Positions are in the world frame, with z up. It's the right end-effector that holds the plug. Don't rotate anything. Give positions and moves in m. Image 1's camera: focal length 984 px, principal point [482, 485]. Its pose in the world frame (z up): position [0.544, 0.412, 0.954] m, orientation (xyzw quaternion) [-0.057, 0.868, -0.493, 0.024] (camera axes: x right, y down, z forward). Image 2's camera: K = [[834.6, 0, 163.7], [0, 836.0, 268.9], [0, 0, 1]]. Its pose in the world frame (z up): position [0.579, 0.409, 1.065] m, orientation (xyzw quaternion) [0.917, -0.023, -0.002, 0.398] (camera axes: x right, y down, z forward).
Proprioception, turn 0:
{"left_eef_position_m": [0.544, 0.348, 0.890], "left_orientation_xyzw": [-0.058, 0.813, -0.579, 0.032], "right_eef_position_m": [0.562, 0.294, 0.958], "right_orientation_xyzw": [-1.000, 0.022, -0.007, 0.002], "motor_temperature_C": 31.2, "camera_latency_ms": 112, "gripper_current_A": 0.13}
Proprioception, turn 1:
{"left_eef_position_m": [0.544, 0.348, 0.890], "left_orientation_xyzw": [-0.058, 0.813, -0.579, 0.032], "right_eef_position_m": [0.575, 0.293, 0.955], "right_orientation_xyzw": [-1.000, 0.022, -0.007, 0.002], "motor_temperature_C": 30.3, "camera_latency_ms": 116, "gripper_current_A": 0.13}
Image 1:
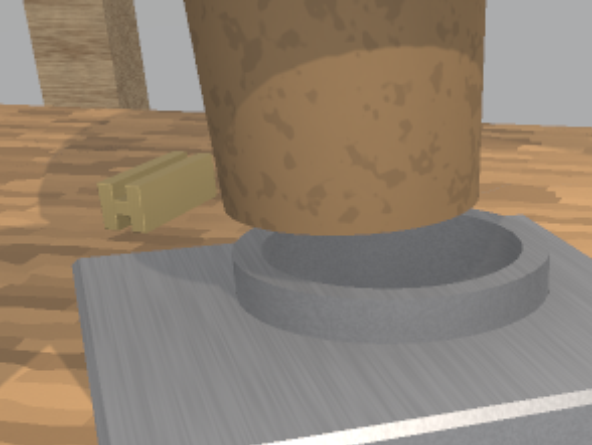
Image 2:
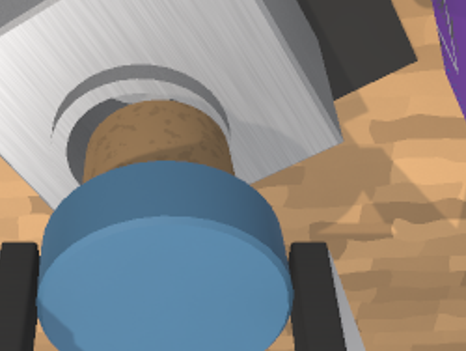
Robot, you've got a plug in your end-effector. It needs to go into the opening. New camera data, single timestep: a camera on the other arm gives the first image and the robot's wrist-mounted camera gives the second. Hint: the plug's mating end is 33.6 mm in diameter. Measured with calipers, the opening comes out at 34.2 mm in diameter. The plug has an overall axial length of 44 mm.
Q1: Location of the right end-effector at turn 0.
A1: [0.562, 0.294, 0.958]
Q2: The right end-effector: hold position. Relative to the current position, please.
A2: [0.000, 0.000, 0.000]
